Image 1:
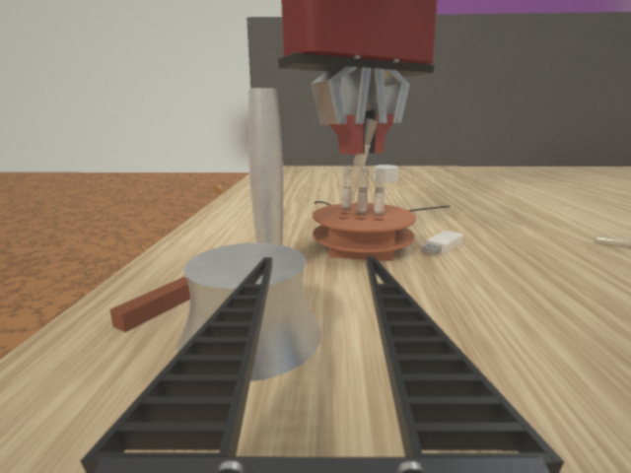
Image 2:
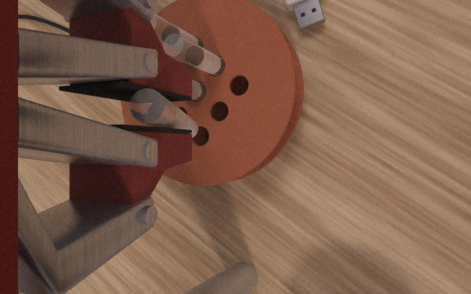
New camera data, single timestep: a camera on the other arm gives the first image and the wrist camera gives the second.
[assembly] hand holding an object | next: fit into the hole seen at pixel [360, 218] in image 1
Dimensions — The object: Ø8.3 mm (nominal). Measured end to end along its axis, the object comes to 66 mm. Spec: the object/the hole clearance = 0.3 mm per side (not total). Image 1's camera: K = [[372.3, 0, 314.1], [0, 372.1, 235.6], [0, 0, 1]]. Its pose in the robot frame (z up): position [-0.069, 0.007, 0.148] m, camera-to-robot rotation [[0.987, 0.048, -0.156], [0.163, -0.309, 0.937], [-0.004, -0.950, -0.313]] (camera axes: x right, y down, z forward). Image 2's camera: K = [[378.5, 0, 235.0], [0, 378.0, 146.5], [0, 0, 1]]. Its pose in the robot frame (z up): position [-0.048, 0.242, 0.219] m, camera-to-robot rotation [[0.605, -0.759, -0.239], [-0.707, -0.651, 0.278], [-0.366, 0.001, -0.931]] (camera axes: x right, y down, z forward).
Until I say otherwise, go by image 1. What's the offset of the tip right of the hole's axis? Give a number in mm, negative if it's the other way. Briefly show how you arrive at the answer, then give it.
Tip at (348, 200), hole at (360, 218)
Gap along the axis ≈ 15.1 mm
Pushed straight in, it lands at (347, 217)
Its miss has a component of 13.2 px left
Scale that way ≈ 1.22 px/mm
Offset = 13.2 / 1.22 = 10.8 mm
Answer: -10.8
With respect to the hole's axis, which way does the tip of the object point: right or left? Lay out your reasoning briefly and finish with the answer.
Tip at (348, 200)
50 mm back along its center line: (365, 141)
If it were straight, that would be at (349, 136)
The difference has a component of 15.7 px right
At about 1.33 px/mm, that's 15.7 / 1.33 = 11.8 mm
Its rear end leans asin(11.8 / 50) = 14° that way, so its tip points left
Answer: Left
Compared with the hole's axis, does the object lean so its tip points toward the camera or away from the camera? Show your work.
If it were straight, the object would be seen about 77° from end-on
It's seen about 63° from end-on
Its rear end leans 77 - 63 = 14° toward the camera, so its tip points away from the camera
Answer: Away
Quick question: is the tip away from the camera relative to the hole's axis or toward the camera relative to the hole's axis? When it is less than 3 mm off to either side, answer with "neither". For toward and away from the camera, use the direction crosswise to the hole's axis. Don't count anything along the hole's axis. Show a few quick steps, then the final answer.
Image 1: tip at (348, 200), hole at (360, 218)
Image 2: tip at (188, 128), hole at (218, 111)
Let g be the gap along the axis, d the offset away from image 1's camera, and s the offset to the right in image 1
s ≈ -10.8 mm
In image 1 it looks 14.6 mm out along the axis: 0.96 g + 0.27 d = 14.6
In image 2 it looks 10.6 mm out along the axis: 0.42 g + 0.83 d - 0.38 s = 10.6
Solving: g = 15.2 mm, d = 0.2 mm
Answer: neither
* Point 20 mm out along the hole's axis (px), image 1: (361, 194)
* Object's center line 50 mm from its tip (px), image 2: (161, 113)
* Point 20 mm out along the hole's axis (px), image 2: (198, 106)
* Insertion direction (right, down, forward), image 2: [0.37, 0.00, 0.93]
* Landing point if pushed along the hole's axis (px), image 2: (204, 130)
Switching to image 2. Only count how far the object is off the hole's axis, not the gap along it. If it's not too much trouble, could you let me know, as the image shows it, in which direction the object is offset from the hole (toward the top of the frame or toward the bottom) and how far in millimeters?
Toward the bottom of the frame, 9.3 mm
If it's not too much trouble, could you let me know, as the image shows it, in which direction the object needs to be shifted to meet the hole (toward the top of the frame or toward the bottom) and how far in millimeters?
Toward the top of the frame, 9.3 mm
